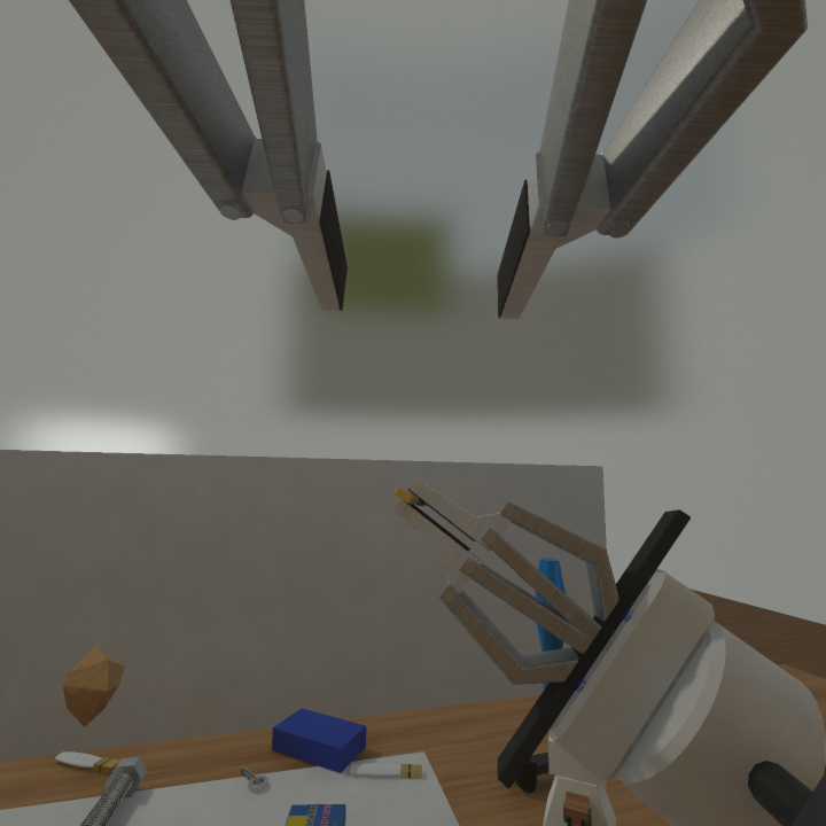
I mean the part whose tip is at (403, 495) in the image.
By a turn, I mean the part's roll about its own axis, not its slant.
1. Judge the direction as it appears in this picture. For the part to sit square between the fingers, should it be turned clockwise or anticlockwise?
Clockwise

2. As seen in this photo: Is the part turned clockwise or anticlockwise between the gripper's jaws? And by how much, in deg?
Anticlockwise, 11°

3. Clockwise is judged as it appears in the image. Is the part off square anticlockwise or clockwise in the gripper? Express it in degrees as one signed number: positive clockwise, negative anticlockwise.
-11

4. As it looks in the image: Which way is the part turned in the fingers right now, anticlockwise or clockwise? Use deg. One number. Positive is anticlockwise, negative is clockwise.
+11
